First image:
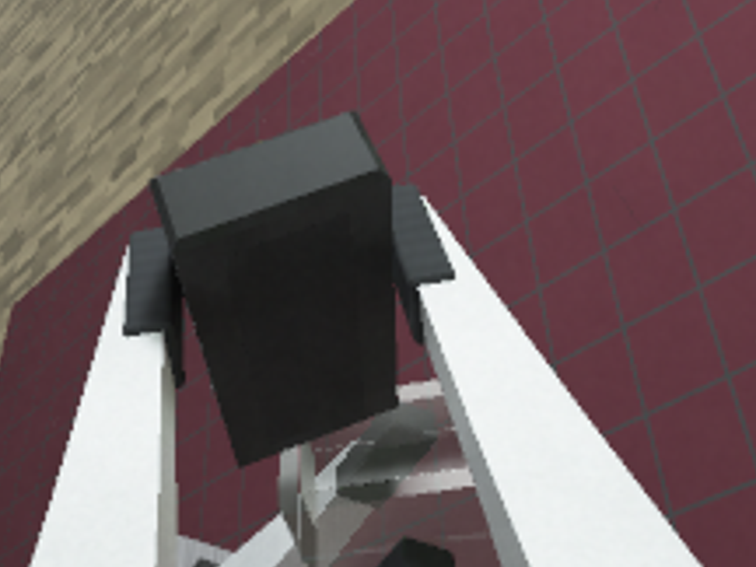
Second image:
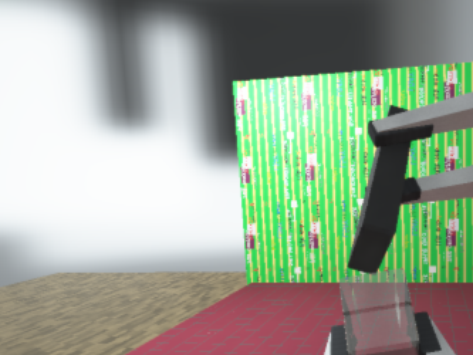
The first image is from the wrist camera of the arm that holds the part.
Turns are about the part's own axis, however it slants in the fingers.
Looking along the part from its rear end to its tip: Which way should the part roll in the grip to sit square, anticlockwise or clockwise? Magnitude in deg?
Clockwise, 11.0°
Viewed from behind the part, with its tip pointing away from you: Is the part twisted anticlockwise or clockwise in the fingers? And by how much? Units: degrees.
Anticlockwise, 11.0°
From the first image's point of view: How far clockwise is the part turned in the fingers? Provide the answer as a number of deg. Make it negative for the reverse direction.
-11.0
